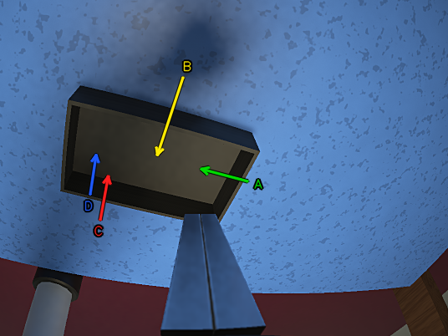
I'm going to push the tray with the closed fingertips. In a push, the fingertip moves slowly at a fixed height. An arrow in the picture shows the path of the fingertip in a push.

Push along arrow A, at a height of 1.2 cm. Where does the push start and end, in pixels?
From (247, 181) to (201, 169)

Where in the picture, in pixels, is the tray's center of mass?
(154, 158)

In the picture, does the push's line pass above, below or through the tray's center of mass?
Through it

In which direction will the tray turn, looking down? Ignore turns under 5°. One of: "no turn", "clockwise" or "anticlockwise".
no turn
